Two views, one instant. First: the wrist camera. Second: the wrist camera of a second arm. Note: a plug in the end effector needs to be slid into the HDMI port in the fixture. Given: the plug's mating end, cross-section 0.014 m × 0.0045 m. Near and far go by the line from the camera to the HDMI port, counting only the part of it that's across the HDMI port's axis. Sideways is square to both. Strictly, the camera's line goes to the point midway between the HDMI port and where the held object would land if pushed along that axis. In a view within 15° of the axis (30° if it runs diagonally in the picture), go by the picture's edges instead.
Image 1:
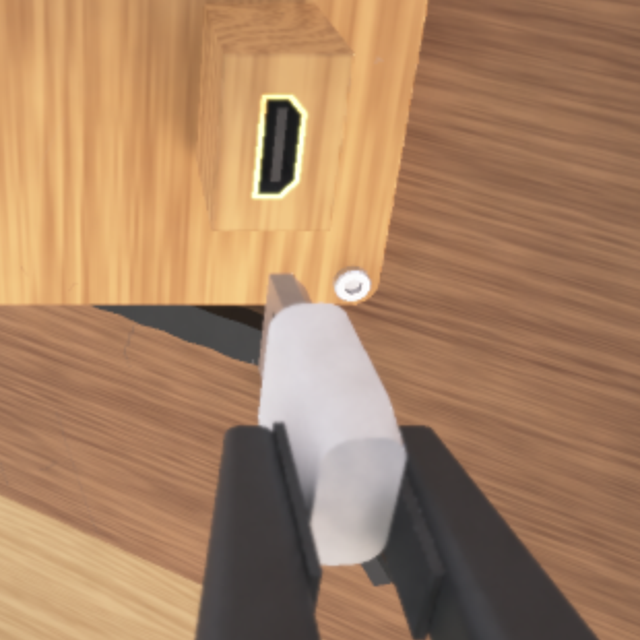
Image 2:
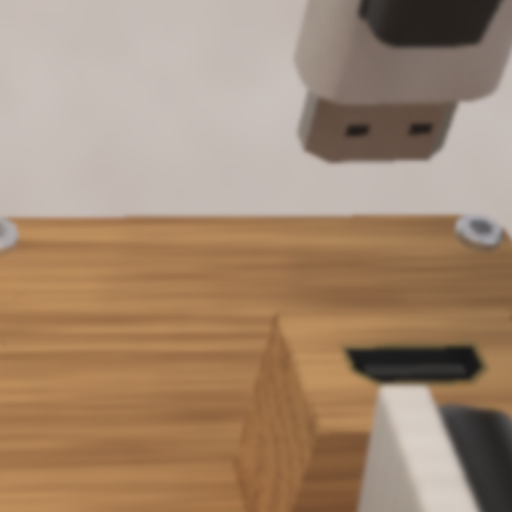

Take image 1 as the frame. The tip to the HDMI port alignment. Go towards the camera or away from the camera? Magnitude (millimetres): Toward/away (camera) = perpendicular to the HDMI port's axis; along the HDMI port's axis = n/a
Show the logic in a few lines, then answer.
Image 1: tip at (281, 320), HDMI port at (279, 147)
Image 2: tip at (371, 148), HDMI port at (417, 364)
Let g be the gap along the axis, d the offset away from image 1's camera, and s the offset to the right in image 1
s ≈ -7.2 mm
In image 1 it looks 19.1 mm out along the axis: 0.44 g + 0.9 d + 0.06 s = 19.1
In image 2 it looks 18.0 mm out along the axis: 0.75 g - 0.54 d - 0.39 s = 18.0
Solving: g = 26.5 mm, d = 8.7 mm
Answer: 8.7 mm towards
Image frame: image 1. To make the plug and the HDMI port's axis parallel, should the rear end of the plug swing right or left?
left
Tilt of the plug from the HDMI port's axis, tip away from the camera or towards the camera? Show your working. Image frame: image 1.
If it were straight, the plug would be seen about 36° from end-on
It's seen about 39° from end-on
Its rear end leans 39 - 36 = 3° away from the camera, so its tip points towards the camera
Answer: towards
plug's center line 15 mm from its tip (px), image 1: (315, 406)
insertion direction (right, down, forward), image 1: [0.00, -0.48, 0.88]
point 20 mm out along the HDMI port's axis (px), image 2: (470, 222)
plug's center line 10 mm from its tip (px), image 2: (397, 66)
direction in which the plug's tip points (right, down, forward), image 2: [-0.06, 0.73, 0.68]
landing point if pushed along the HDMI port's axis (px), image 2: (312, 344)
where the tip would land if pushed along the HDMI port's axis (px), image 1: (249, 215)
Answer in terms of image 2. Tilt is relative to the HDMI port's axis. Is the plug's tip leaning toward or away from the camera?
It's leaning away from the camera.
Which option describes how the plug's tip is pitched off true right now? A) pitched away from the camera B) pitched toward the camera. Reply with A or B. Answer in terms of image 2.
A
